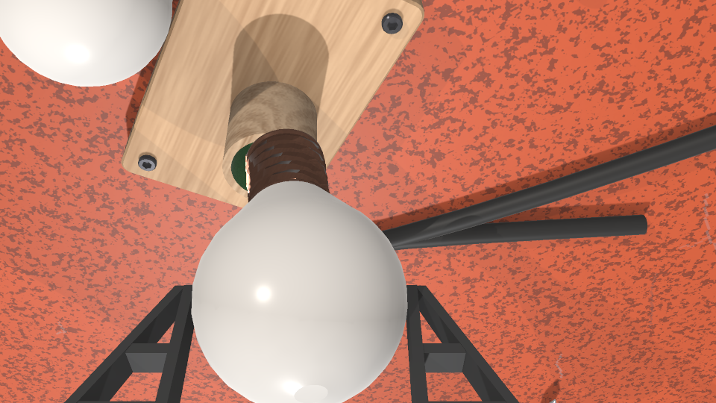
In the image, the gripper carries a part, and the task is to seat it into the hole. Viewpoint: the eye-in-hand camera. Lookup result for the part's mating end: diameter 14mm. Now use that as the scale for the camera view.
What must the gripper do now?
Tilt the part's back end 6° left, pivoting on its leading end. Shift the part 3 mm left and 13 mm farther from the camera. Then slide it straight in.

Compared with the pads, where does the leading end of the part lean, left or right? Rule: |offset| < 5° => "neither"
Left
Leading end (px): (284, 157)
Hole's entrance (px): (270, 169)
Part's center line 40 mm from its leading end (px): (305, 347)
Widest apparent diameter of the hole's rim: 78 px
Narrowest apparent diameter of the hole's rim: 57 px
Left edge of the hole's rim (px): (231, 167)
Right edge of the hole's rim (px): (308, 172)
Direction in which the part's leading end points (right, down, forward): [-0.14, -0.69, 0.71]
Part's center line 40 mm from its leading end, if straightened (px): (275, 353)
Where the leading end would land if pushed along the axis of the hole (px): (286, 120)
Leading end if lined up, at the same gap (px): (267, 207)
